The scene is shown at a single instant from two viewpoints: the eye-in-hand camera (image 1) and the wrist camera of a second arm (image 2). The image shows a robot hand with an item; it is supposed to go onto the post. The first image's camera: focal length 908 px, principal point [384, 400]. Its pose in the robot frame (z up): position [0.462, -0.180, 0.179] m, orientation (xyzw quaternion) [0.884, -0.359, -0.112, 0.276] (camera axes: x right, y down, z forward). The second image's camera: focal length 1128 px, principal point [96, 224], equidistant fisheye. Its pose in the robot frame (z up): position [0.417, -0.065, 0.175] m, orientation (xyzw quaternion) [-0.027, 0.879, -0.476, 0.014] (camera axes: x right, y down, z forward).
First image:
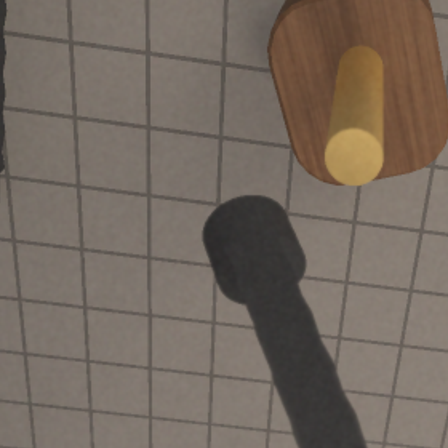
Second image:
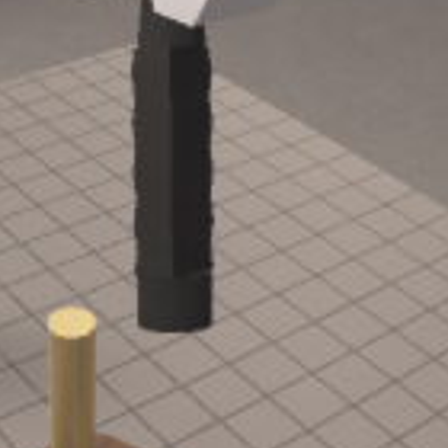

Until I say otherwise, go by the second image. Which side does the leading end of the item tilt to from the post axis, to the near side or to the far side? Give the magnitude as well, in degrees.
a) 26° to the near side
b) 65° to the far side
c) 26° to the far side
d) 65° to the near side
a
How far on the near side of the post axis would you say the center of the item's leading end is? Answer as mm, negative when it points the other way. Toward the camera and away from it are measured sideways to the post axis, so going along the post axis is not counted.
4.5
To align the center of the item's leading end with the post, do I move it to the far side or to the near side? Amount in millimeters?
far side, 4.5 mm
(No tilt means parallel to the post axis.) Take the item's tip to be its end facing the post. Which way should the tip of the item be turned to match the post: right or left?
Left
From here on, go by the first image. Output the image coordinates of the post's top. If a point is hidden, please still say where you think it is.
[354, 157]
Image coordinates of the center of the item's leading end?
[245, 229]
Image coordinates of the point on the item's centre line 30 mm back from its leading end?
[311, 393]
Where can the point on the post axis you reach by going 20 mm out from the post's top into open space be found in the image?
[349, 218]
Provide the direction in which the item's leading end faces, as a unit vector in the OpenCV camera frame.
[-0.34, -0.74, 0.57]
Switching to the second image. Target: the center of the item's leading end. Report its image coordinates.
[175, 325]
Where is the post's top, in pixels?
[71, 322]
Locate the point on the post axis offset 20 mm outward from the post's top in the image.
[69, 218]
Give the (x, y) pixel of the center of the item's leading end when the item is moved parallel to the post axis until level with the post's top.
[174, 341]
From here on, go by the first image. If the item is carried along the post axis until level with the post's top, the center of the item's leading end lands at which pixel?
[248, 219]
